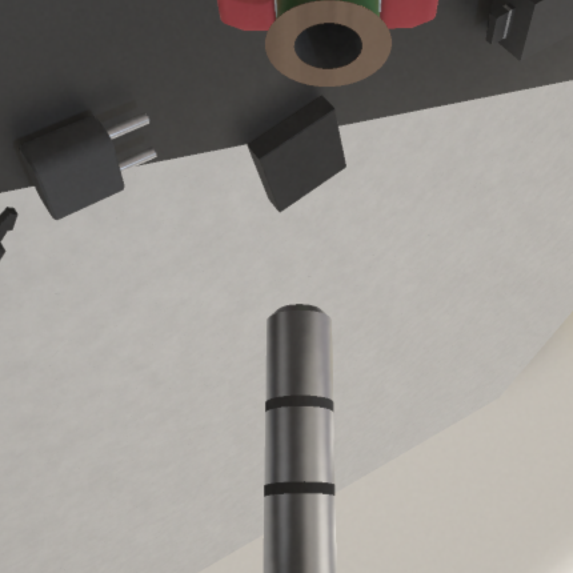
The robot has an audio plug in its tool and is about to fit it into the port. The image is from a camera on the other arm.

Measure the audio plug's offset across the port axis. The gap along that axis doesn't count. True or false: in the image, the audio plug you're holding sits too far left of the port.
True
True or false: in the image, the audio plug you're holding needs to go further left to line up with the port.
False
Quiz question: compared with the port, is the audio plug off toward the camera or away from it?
Away from it
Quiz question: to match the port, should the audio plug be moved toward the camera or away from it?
Toward it
